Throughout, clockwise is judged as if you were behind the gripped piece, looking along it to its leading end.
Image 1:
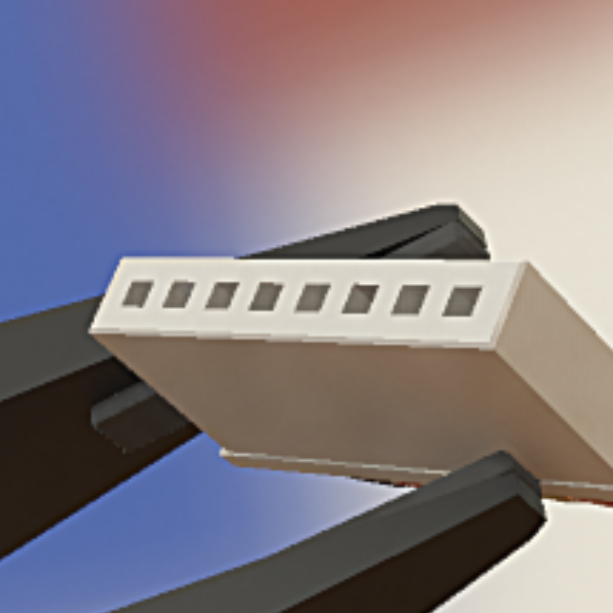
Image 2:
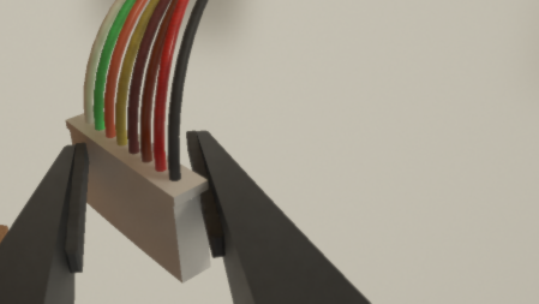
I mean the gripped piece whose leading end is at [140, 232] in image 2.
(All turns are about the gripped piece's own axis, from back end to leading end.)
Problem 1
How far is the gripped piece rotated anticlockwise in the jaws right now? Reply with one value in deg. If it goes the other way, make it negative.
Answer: 32

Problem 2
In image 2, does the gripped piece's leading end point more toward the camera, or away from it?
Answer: Away
